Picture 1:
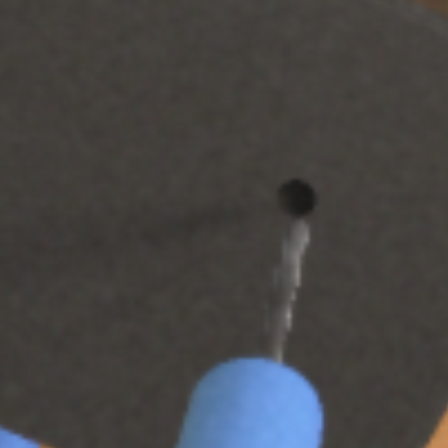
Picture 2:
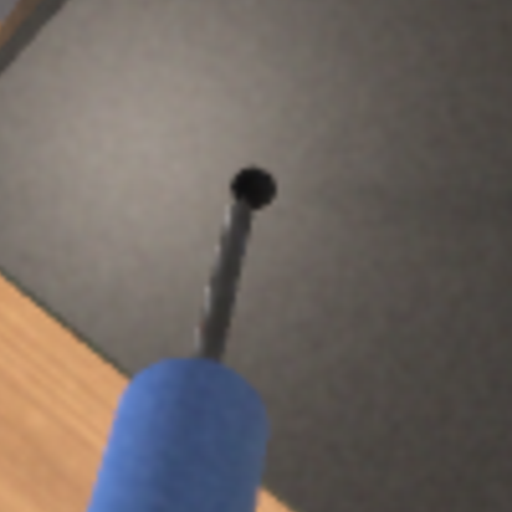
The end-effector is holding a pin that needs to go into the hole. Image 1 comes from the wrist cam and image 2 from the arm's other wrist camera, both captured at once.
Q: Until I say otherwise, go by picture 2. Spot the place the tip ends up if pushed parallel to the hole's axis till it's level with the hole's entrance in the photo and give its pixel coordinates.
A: (247, 180)

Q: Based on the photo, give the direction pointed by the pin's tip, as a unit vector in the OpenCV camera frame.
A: [0.00, -0.48, 0.88]

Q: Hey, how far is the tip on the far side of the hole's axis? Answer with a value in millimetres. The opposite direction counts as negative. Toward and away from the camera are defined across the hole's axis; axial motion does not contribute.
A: -1

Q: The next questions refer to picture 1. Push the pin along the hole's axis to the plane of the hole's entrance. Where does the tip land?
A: (303, 203)

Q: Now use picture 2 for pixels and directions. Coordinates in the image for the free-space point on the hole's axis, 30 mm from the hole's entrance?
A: (214, 371)

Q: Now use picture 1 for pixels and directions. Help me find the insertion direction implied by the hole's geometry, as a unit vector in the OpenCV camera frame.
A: [0.00, -0.48, 0.88]

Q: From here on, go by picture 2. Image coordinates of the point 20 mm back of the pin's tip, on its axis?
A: (216, 316)

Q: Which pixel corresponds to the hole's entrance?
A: (253, 188)

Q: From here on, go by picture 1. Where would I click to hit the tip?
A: (299, 219)

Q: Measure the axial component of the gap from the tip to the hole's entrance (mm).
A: 4

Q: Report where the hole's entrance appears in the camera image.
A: (296, 198)

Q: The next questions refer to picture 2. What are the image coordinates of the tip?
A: (243, 198)

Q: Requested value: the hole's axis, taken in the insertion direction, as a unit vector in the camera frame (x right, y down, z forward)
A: [0.00, -0.48, 0.88]

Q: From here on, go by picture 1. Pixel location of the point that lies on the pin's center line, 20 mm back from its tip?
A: (276, 322)

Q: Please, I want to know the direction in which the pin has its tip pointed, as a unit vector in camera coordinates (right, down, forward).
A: [0.00, -0.48, 0.88]
